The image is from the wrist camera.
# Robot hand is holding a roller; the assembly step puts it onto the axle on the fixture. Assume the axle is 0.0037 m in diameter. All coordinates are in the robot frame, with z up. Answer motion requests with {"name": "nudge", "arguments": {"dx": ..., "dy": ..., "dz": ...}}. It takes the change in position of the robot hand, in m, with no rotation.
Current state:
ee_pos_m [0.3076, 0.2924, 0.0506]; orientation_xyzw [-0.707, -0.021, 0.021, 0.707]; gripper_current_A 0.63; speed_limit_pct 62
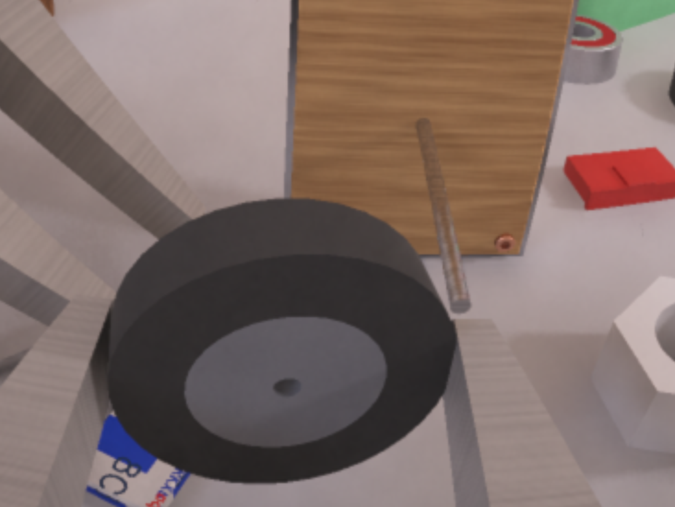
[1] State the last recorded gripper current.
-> 0.63 A
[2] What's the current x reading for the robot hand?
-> 0.3076 m
